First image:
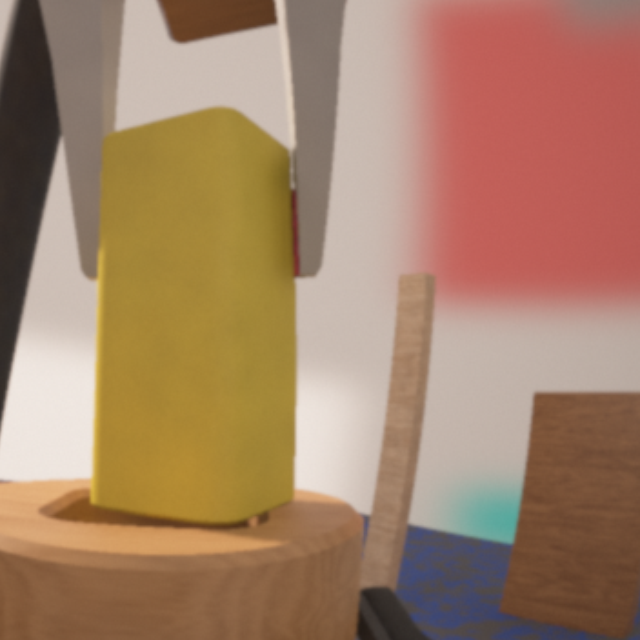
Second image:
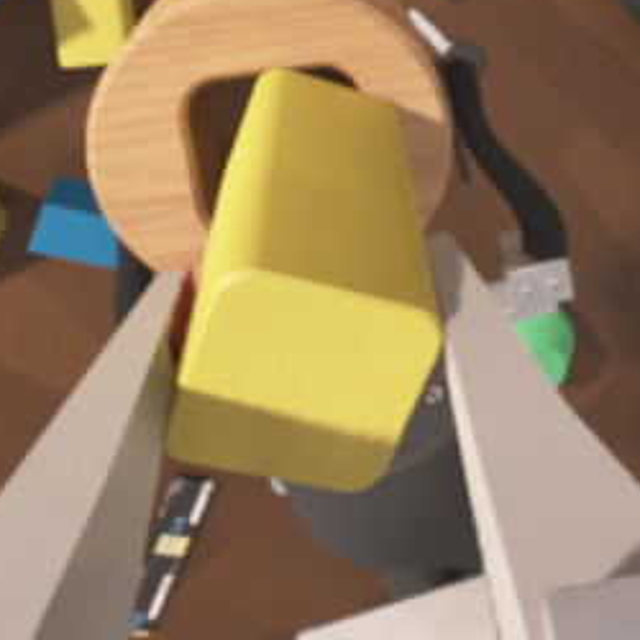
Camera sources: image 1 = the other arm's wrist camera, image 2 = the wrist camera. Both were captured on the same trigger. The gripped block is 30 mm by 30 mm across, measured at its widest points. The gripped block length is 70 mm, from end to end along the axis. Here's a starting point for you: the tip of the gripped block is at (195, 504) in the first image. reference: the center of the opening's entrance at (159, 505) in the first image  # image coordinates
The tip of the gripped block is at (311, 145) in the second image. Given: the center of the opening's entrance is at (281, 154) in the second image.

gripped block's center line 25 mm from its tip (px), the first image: (198, 371)
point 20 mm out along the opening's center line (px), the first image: (162, 399)
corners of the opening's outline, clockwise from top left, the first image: (34, 516), (86, 486), (257, 492), (260, 528)
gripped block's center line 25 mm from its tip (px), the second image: (309, 207)
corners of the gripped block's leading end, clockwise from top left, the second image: (267, 65), (398, 105), (352, 220), (224, 185)
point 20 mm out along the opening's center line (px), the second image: (276, 203)
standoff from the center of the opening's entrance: 0.1 mm
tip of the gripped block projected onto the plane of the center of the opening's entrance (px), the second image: (311, 145)
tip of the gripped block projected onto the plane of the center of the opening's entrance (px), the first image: (195, 505)
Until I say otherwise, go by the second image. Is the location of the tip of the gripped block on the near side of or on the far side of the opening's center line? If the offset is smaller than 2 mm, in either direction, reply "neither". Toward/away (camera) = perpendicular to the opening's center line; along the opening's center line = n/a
near side
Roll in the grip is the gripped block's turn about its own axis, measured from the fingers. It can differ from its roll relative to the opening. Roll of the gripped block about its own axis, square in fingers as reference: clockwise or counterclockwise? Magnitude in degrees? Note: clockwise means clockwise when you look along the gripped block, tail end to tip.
26° clockwise
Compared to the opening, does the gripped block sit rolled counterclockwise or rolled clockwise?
clockwise
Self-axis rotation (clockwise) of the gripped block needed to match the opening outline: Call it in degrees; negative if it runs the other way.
-26
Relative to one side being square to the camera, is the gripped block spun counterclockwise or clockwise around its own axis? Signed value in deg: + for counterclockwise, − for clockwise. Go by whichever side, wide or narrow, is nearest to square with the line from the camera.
-17
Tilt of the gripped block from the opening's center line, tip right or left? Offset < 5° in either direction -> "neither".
neither
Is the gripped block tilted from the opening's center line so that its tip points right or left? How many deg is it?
0°
